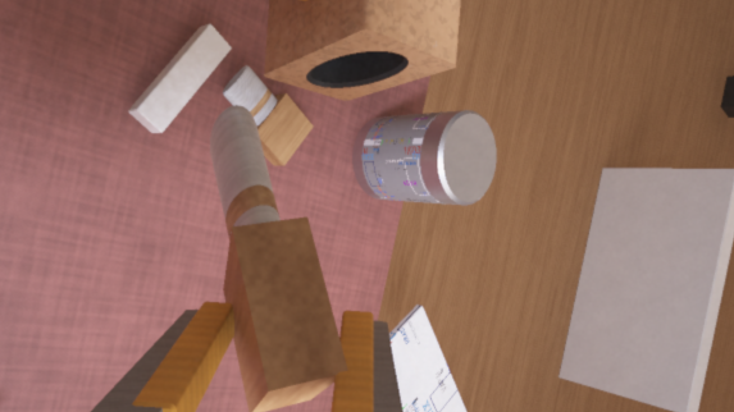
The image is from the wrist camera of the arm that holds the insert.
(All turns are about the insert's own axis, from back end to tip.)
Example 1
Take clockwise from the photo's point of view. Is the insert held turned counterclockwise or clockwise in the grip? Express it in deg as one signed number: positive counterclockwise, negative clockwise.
-14.2
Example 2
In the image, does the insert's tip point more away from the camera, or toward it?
away
